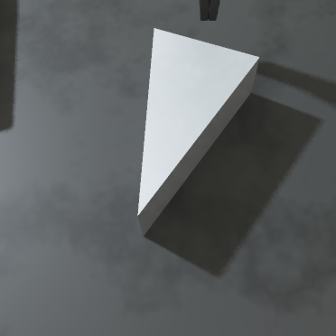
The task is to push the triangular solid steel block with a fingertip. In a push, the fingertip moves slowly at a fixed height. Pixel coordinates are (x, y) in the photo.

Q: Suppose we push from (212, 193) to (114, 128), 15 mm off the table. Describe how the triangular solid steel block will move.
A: It slides, and turns clockwise by about 50° (seen from above).
